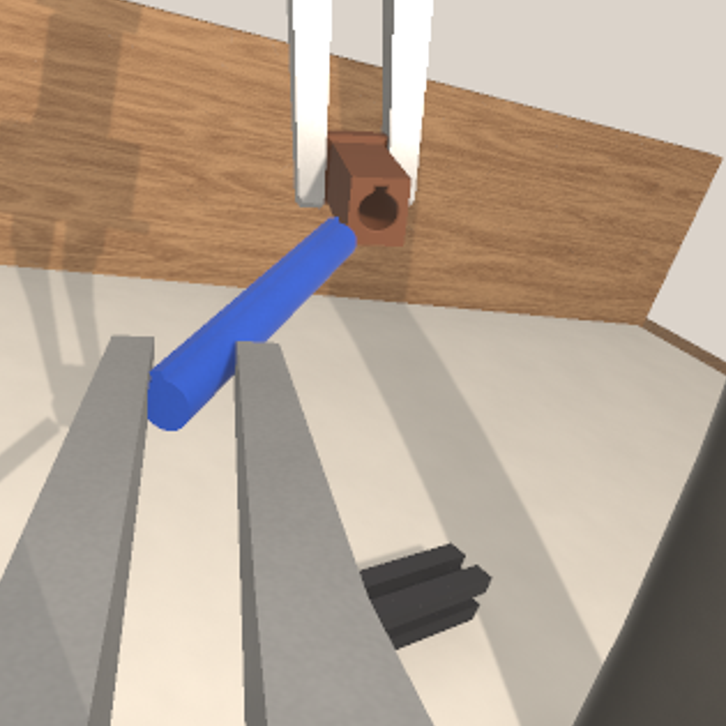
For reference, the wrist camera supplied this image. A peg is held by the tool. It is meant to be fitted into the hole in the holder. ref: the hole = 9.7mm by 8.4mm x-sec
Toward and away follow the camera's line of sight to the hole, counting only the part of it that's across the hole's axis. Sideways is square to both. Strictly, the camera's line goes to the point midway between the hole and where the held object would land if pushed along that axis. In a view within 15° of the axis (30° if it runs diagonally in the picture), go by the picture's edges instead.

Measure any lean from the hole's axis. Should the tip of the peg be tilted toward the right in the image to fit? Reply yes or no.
no

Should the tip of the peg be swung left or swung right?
It should be swung left.

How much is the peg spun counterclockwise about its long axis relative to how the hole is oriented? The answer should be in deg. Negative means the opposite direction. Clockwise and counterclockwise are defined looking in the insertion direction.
+17.6

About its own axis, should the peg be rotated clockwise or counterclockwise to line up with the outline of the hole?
Clockwise

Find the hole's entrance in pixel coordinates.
x=378, y=212

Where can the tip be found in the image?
x=338, y=240

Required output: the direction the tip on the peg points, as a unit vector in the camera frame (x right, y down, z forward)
[0.45, -0.29, 0.84]

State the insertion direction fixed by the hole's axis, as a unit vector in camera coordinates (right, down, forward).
[0.03, -0.32, 0.95]

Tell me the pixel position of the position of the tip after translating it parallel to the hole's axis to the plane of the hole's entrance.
x=337, y=237
